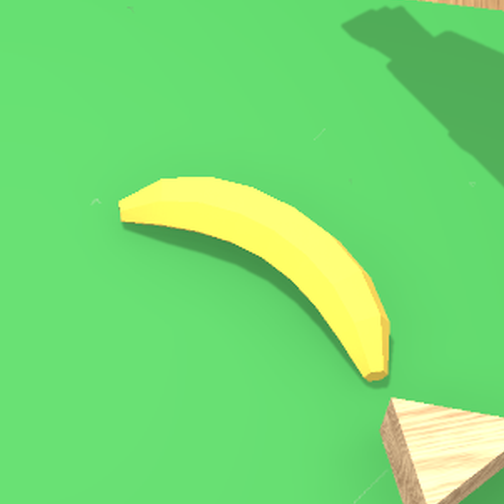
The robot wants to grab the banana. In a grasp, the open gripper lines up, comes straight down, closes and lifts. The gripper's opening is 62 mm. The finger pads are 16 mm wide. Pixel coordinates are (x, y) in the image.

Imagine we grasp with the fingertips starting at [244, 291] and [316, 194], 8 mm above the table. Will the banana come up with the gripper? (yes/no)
yes
